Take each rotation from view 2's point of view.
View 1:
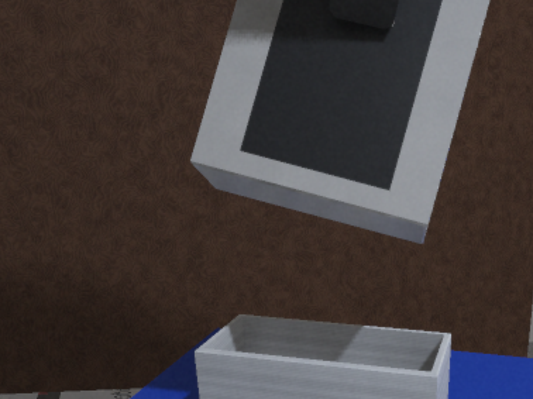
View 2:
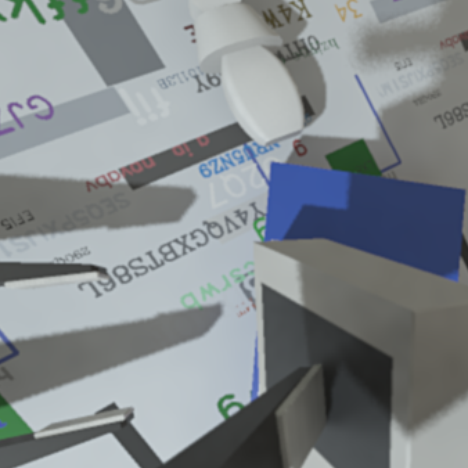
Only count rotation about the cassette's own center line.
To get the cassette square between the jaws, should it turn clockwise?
no
